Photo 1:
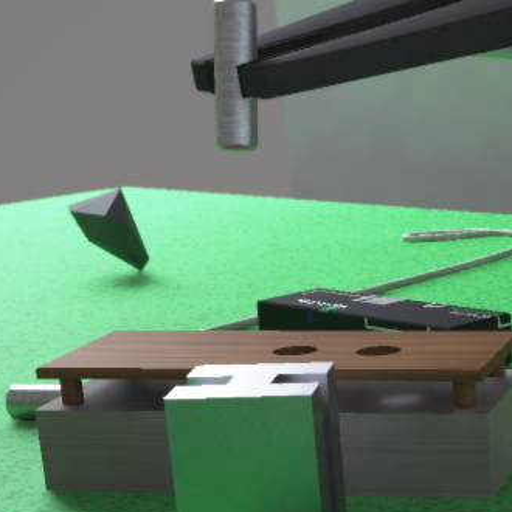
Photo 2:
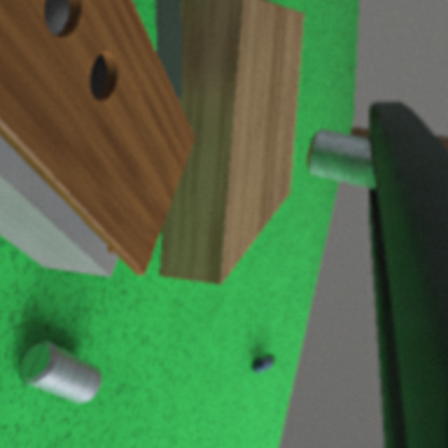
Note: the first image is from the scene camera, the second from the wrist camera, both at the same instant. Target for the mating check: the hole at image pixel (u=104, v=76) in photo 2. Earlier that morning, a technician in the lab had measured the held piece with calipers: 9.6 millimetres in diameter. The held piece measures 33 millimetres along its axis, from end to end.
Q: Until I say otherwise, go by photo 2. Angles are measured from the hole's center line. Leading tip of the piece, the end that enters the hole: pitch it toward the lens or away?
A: Toward the lens
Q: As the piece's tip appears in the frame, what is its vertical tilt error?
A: Tip tilted up
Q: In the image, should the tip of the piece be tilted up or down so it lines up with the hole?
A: down
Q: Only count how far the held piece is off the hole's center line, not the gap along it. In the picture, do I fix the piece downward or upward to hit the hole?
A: Fix it upward in the picture.
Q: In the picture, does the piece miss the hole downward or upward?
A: It misses downward in the picture.
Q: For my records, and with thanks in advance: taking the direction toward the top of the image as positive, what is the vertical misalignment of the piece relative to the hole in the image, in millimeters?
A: -11.0 mm
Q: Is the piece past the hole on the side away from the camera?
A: Yes
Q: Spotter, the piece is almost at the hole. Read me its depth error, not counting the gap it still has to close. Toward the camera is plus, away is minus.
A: -6.9 mm
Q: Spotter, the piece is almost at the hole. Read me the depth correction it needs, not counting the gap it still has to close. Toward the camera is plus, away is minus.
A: +6.9 mm
